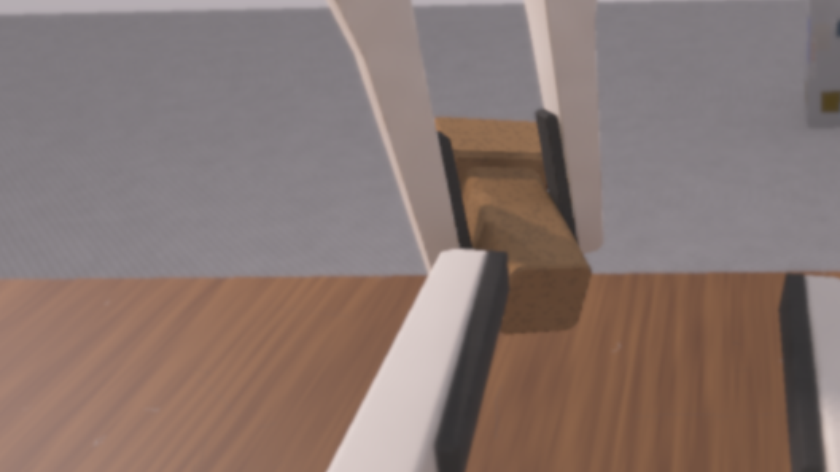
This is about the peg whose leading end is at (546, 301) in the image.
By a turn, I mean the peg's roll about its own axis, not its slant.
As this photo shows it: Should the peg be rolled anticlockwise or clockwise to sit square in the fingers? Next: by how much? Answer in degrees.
15° anticlockwise
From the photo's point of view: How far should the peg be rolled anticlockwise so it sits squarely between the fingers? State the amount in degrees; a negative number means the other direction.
+15
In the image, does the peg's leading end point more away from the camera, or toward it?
Toward
